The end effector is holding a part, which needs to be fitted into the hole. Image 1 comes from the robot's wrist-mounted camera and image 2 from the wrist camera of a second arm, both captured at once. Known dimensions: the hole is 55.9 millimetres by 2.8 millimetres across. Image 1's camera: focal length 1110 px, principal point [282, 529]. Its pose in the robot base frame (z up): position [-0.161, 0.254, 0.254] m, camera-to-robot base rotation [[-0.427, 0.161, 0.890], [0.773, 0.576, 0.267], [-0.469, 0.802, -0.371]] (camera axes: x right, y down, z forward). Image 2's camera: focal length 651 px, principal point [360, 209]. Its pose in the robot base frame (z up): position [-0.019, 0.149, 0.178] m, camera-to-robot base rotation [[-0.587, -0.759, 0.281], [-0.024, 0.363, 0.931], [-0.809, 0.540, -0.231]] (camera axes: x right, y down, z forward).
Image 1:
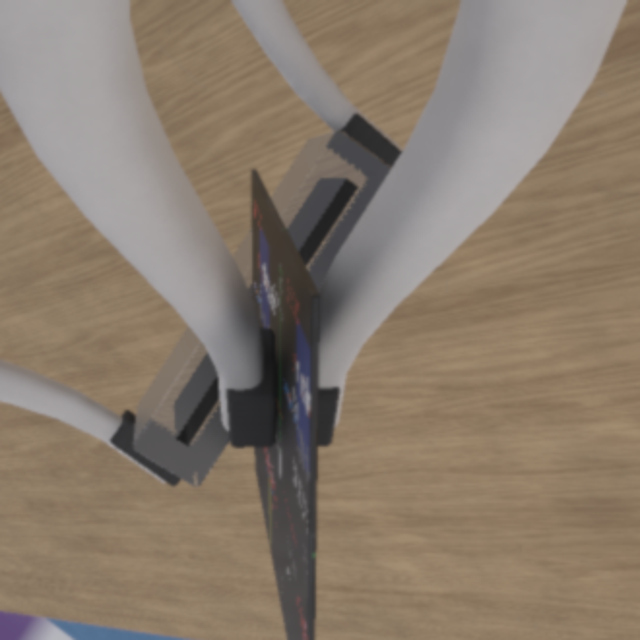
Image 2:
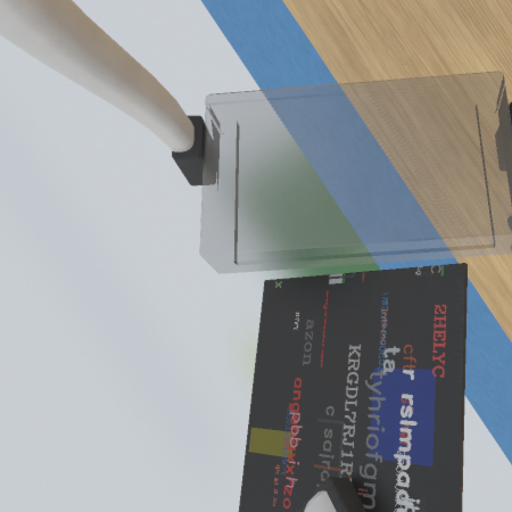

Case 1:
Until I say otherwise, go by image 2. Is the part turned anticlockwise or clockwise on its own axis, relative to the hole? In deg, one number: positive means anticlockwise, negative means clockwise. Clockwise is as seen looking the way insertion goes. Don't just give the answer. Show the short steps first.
Across its leading end, its midline runs from [269, 279] to [460, 263]
Matched to the hole, that would run from [235, 266] to [476, 279]
So it's rolled about 35° anticlockwise
So: 35

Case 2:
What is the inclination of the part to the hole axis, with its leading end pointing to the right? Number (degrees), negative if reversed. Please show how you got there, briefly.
Leading end at [354, 272]
30 mm back along its center line: [343, 421]
If it were straight, that would be at [361, 421]
The difference has a component of 18.6 px to the left
At about 5.09 px/mm, that's 18.6 / 5.09 = 3.7 mm
Its back end leans asin(3.7 / 30) = 7° that way, so its leading end points to the right
So: 7

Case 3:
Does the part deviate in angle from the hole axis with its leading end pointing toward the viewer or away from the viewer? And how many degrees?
Toward, 5 deg
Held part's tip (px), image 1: [255, 326]
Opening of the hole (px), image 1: [265, 316]
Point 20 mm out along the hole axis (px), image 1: [275, 330]
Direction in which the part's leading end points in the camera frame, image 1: [-0.09, -0.44, 0.89]
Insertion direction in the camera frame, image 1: [-0.10, -0.30, 0.95]
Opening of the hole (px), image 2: [364, 254]
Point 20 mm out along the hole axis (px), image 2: [369, 348]
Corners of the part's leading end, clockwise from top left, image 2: [268, 279], [458, 263], [461, 264], [271, 280]
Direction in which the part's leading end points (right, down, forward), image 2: [0.07, -0.96, 0.28]
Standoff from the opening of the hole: 4.1 mm
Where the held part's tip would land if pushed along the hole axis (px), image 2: [353, 254]
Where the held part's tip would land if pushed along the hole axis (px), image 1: [253, 323]
